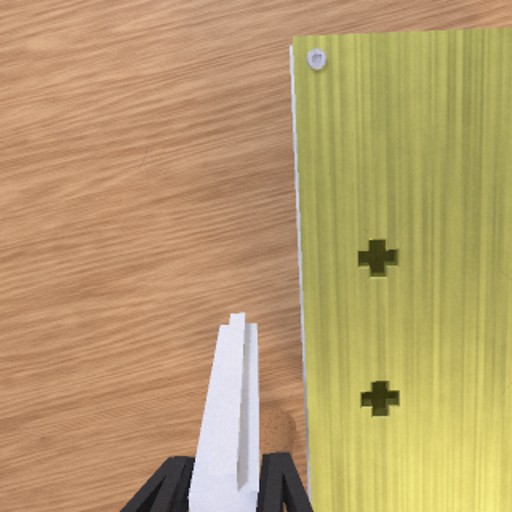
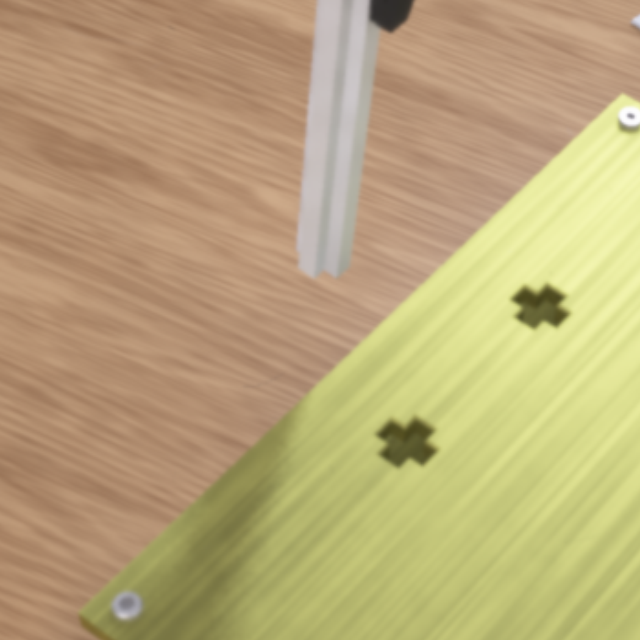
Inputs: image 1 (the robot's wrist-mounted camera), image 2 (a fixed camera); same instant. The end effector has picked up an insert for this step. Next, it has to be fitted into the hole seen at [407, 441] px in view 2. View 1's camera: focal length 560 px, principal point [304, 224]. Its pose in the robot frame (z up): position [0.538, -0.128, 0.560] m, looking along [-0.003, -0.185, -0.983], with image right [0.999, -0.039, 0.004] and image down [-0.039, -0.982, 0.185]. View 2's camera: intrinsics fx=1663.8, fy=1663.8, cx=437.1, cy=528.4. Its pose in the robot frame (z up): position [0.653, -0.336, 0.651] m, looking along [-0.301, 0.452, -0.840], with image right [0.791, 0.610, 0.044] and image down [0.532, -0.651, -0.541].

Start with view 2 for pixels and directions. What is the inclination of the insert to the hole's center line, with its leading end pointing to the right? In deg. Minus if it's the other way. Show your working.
Leading end at [323, 258]
50 mm back along its center line: [345, 49]
If it were straight, that would be at [318, 40]
The difference has a component of 26.6 px to the right
At about 6.45 px/mm, that's 26.6 / 6.45 = 4.1 mm
Its back end leans asin(4.1 / 50) = 5° that way, so its leading end points to the left
Final answer: -5
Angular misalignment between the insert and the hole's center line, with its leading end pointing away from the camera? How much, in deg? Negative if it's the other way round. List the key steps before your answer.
If it were straight, the insert would be seen about 42° from end-on
It's seen about 40° from end-on
Its back end leans 42 - 40 = 2° nearer to the camera, so its leading end points further from the camera
Final answer: 2
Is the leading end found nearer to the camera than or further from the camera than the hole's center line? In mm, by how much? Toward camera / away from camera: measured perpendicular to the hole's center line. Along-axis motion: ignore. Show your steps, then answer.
View 2: leading end at [323, 258], hole at [407, 441]
View 1: leading end at [239, 330], hole at [380, 399]
Let g be the gap along the axis, d the offset away from view 2's camera, and s the offset to the right in view 2
s ≈ -15.0 mm
In view 2 it looks 32.2 mm out along the axis: 0.58 g + 0.81 d + 0.04 s = 32.2
In view 1 it looks -25.0 mm out along the axis: 0.48 g - 0.79 d - 0.37 s = -25.0
Solving: g = 1.4 mm, d = 39.5 mm
Final answer: Further, 39.5 mm
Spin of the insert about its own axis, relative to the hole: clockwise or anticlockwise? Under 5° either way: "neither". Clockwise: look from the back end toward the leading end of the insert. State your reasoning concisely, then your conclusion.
Across its leading end, its midline runs from [302, 244] to [343, 272]
Matched to the hole, that would run from [302, 244] to [343, 272]
So it's rolled about 0°
Final answer: neither
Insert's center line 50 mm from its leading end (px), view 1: [230, 431]
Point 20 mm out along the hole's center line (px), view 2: [410, 367]
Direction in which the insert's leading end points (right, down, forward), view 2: [-0.13, 0.51, 0.85]
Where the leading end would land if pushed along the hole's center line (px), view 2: [323, 264]
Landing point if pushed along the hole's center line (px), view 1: [239, 328]
